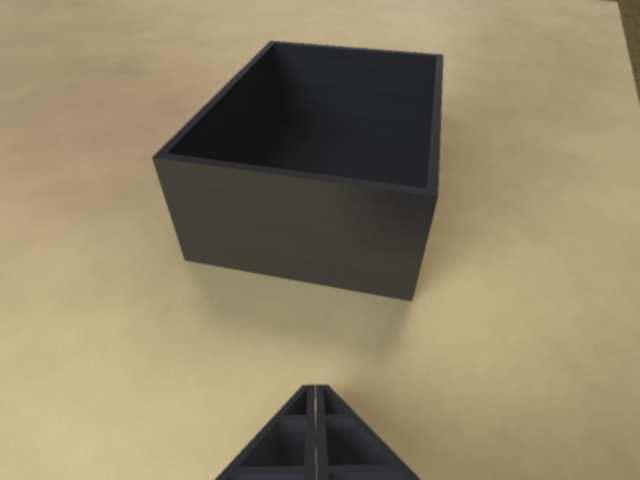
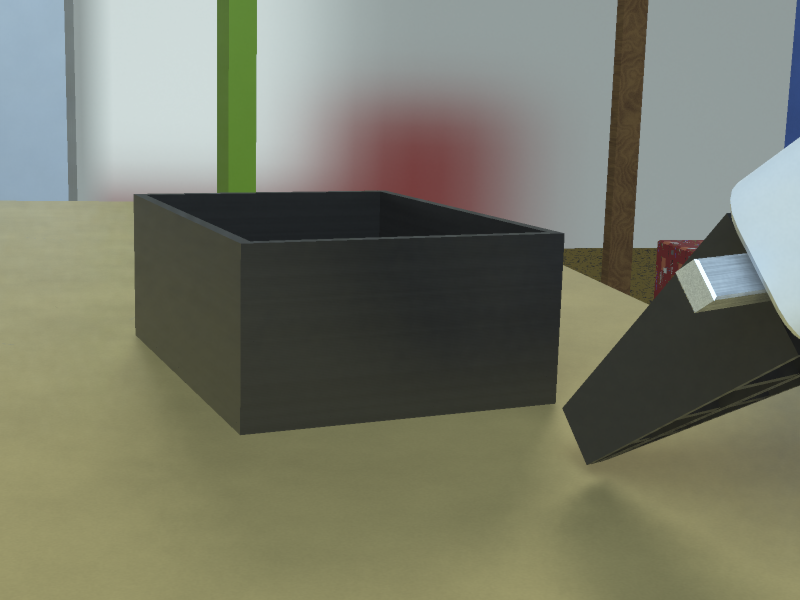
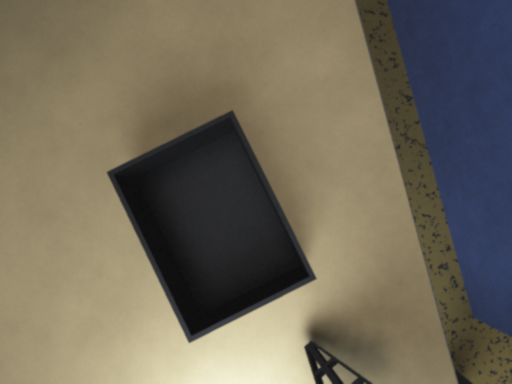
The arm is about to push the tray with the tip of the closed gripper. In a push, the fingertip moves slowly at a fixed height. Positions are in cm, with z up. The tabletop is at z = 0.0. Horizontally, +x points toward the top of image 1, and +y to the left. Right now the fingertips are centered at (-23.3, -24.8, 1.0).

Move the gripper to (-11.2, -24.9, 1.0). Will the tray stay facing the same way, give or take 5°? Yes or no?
Yes

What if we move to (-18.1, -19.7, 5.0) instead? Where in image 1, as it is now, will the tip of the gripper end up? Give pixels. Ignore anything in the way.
(171, 210)
